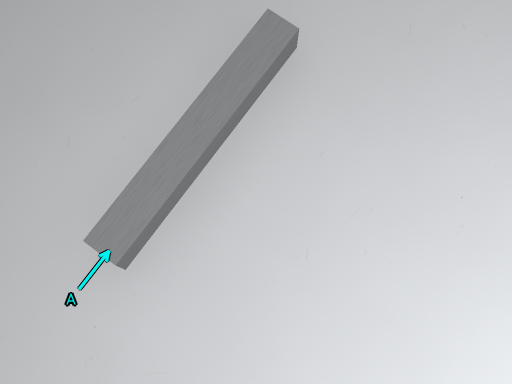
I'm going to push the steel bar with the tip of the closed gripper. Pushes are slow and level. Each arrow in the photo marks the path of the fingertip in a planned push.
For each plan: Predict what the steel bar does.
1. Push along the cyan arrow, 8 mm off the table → It slides along with almost no turn.
